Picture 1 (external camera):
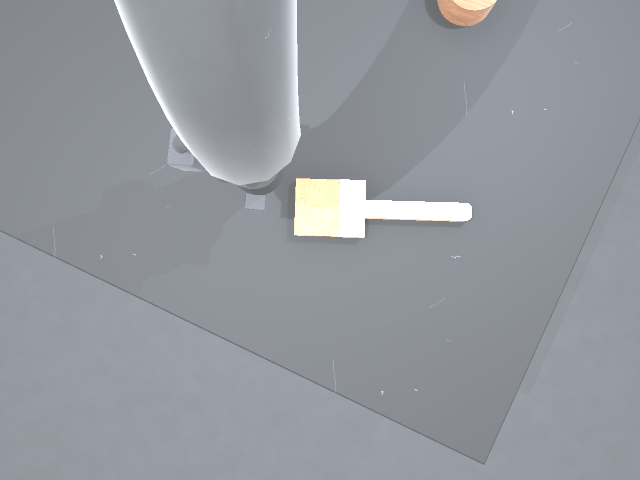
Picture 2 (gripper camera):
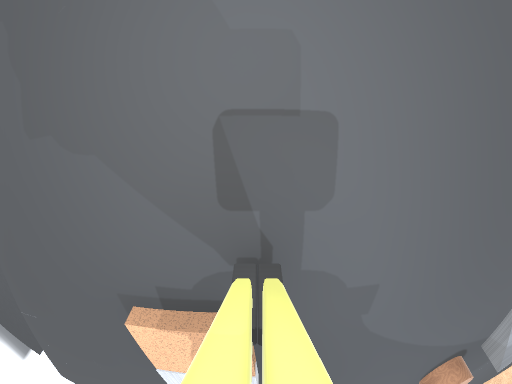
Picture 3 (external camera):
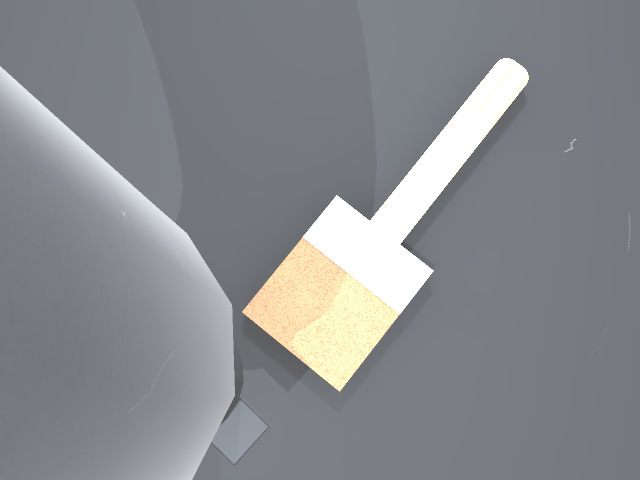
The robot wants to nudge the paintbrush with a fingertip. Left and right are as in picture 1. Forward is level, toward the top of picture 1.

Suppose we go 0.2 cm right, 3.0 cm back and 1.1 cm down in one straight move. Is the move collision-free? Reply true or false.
false
